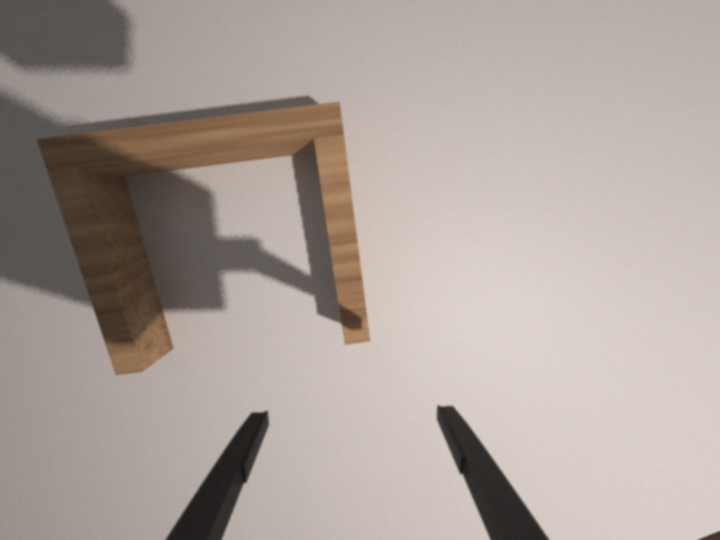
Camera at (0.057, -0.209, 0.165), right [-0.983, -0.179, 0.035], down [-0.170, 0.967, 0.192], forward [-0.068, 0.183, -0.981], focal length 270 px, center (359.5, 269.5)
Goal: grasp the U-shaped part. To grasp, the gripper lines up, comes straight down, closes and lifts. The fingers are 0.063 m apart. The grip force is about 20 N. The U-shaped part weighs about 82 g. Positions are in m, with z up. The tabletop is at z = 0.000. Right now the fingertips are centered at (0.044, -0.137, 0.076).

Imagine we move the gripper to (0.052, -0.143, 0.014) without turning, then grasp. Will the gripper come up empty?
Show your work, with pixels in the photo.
Open fingertips: (286, 331) and (392, 328)
Their height above the table: 0.014 m
Way in: clear.
The fingers overlap it by 0.013 m from their tips.
Width at the pads: 0.013 m
Once gripped, the pads press on it head-on.
Weight: about 82 g
Center of mass: (223, 216), 0.098 m horizontally from the middle of where it's gripped
The pads can hold that.
Answer: No
